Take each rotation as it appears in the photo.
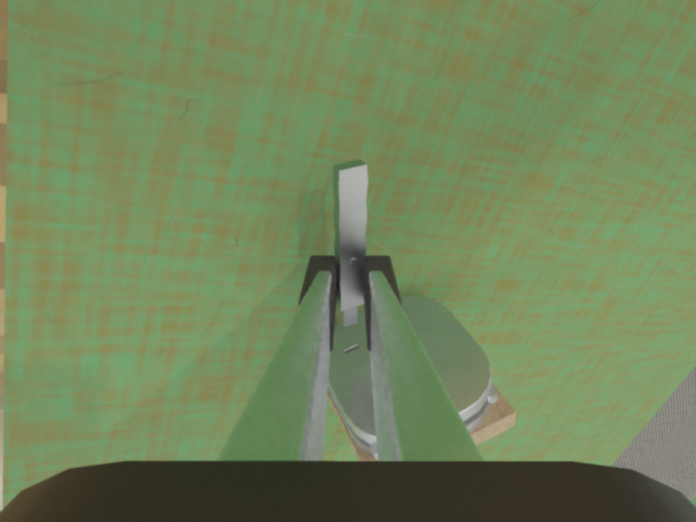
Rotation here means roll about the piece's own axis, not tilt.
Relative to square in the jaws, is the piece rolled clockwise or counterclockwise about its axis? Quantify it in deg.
counterclockwise, 26°
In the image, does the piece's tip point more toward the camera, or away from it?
away
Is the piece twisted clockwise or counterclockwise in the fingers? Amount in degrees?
counterclockwise, 26°
